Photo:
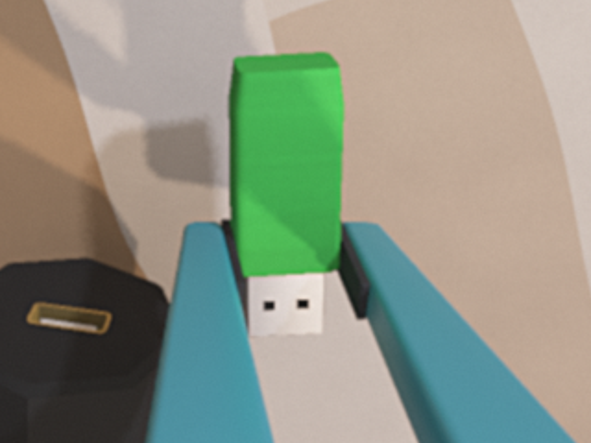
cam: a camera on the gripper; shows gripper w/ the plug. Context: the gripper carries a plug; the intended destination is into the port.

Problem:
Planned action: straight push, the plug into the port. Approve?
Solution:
Not yet. Tilt the plug's back end 4.3 deg right, pivoting on its tip. Turn it 12.9 deg clockwise, as seen from its back end. Shift the plug 35.1 mm left and 3.6 mm away from the camera. Then slide it straight in.
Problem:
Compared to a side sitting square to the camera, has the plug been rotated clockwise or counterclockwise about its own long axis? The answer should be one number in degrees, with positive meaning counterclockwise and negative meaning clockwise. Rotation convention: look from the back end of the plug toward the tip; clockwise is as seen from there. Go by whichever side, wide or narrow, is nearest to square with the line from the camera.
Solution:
11.4
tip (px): [282, 327]
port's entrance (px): [69, 317]
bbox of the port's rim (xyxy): [29, 304, 108, 331]
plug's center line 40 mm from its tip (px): [285, 94]
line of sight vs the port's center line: 56.9 deg
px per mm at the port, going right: 5.9
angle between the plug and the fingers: 94.4 deg
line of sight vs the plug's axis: 55.9 deg
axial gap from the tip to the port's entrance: 3.8 mm
